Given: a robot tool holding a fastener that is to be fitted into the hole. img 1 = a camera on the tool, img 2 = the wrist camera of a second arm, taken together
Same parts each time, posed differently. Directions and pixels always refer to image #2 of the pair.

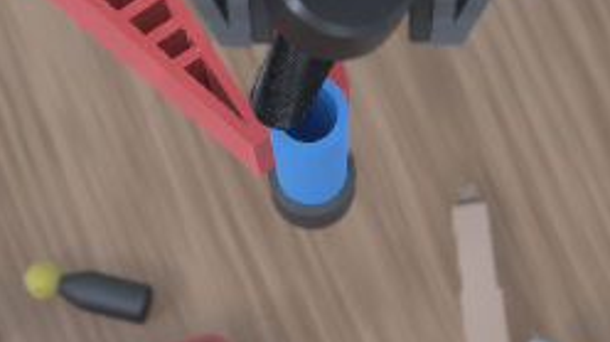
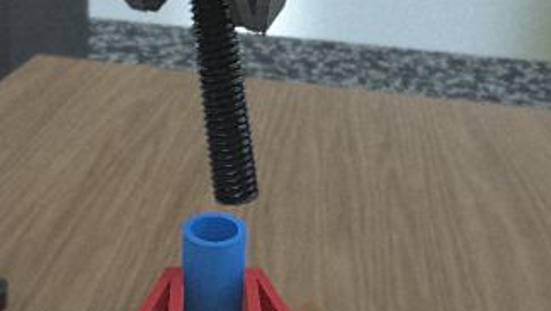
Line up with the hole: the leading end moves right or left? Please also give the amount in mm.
3.6 mm left
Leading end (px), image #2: (236, 197)
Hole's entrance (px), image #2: (214, 228)
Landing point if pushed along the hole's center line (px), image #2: (235, 233)

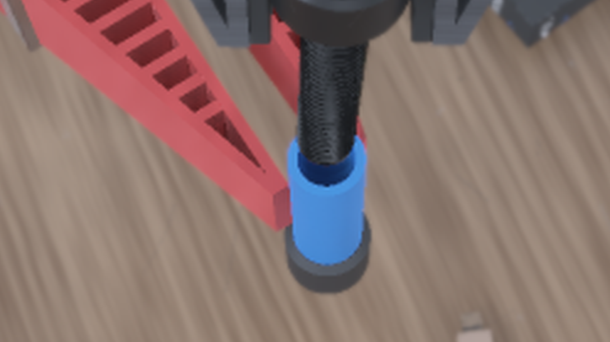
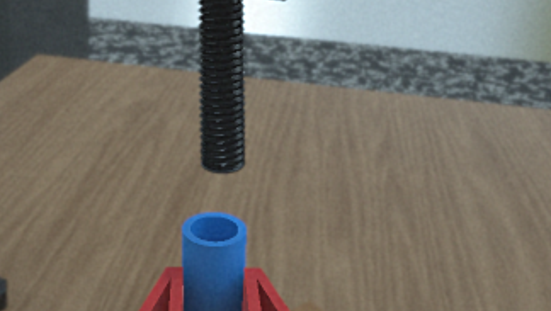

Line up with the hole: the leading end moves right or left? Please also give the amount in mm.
1.2 mm left
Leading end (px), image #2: (222, 165)
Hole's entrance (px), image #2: (214, 228)
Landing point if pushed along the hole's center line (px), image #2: (221, 223)

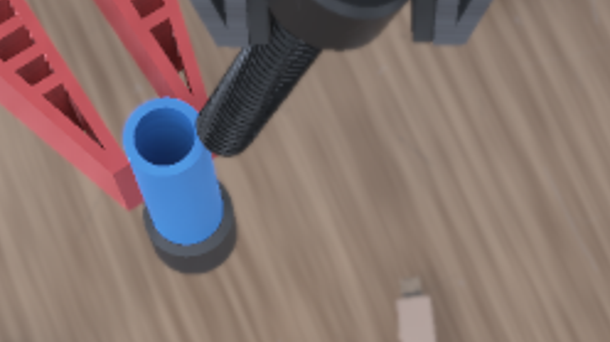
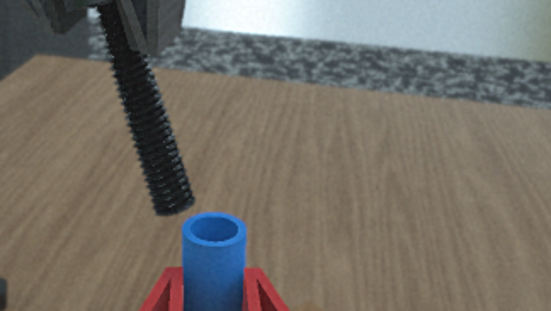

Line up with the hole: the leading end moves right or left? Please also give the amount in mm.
6.9 mm right
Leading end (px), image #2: (175, 208)
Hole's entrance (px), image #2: (214, 228)
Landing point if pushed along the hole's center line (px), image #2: (175, 215)

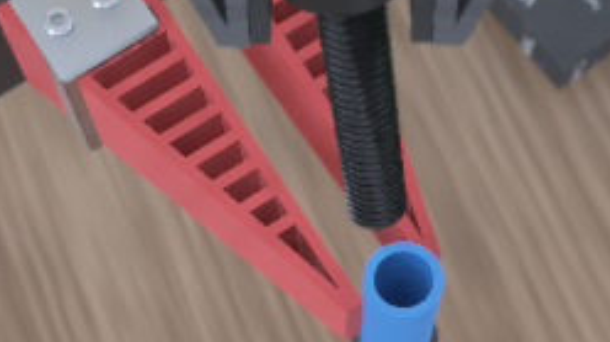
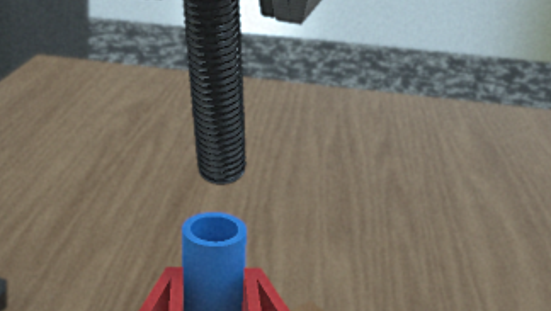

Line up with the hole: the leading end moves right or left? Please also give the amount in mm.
1.0 mm left
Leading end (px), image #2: (221, 168)
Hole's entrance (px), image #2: (214, 228)
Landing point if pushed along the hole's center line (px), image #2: (219, 248)
